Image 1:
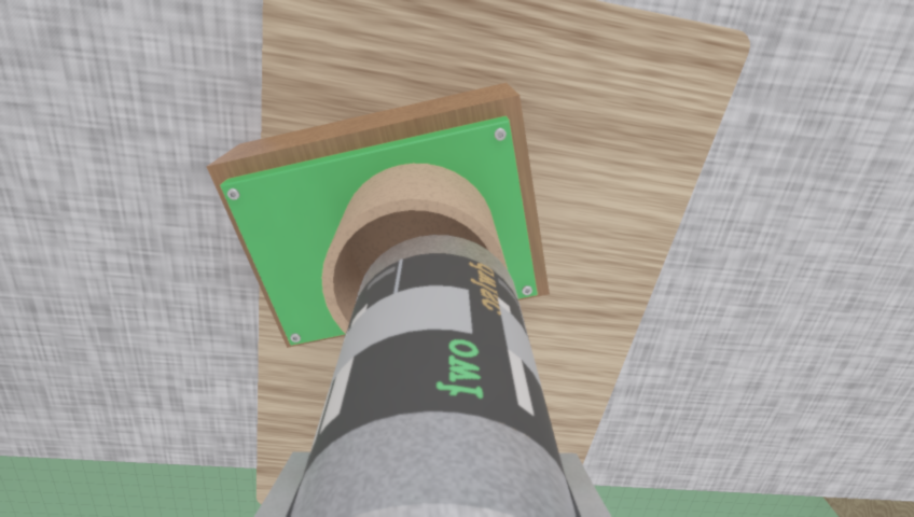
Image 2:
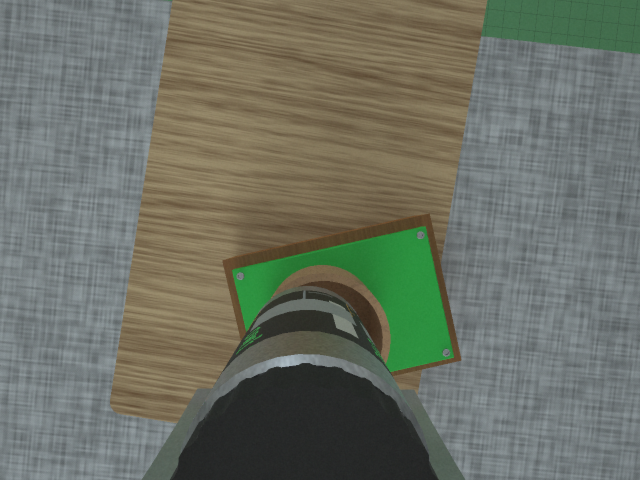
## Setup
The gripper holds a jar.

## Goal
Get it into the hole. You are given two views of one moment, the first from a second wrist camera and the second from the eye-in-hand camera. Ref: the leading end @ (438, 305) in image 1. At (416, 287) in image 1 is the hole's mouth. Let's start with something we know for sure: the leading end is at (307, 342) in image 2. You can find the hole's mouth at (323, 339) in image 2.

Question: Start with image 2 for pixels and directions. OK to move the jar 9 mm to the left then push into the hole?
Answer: Not yet. That move goes the wrong way. Move the jar 9 mm to the right. Then guide it straight in.
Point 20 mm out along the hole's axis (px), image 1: (414, 311)
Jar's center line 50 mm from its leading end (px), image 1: (436, 386)
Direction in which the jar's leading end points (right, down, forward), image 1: [-0.02, -0.44, 0.90]
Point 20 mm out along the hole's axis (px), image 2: (324, 350)
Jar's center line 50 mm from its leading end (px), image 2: (306, 376)
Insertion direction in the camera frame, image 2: [-0.01, -0.03, 1.00]
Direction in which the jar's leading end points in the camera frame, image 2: [-0.03, -0.03, 1.00]
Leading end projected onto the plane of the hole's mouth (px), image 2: (307, 336)
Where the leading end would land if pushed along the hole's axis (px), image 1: (437, 290)
